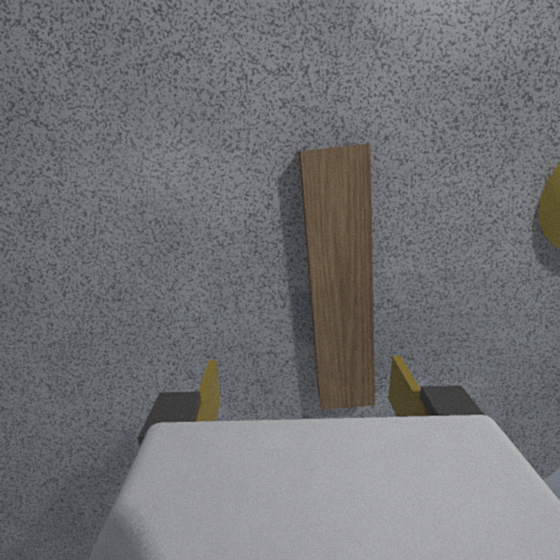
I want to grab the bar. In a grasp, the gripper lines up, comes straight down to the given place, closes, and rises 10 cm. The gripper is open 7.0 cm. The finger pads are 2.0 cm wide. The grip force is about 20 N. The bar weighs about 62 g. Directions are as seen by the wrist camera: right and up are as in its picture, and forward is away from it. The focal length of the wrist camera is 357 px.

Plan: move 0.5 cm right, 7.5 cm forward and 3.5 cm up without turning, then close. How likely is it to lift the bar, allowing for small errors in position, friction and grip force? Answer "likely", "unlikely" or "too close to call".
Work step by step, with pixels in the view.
Open fingertips: [246, 290] and [359, 287]
Their height above the table: 0.4 cm
Way in: a finger hits the bar at [368, 310].
Answer: unlikely

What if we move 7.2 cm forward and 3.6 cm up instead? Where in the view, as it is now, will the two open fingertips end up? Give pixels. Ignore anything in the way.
[238, 288] and [353, 286]

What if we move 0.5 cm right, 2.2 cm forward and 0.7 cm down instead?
[237, 381] and [385, 378]
